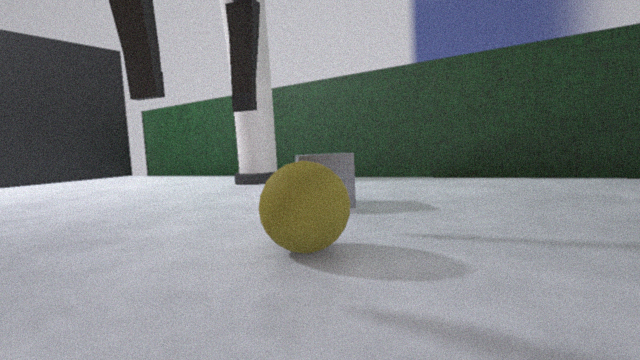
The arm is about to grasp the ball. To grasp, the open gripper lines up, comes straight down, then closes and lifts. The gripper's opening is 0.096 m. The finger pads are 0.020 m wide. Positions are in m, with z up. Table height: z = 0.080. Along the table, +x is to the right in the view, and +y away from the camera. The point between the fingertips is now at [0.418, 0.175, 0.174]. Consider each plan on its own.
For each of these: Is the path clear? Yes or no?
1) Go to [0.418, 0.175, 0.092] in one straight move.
Yes
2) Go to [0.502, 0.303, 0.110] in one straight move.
No
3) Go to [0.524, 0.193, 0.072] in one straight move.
No
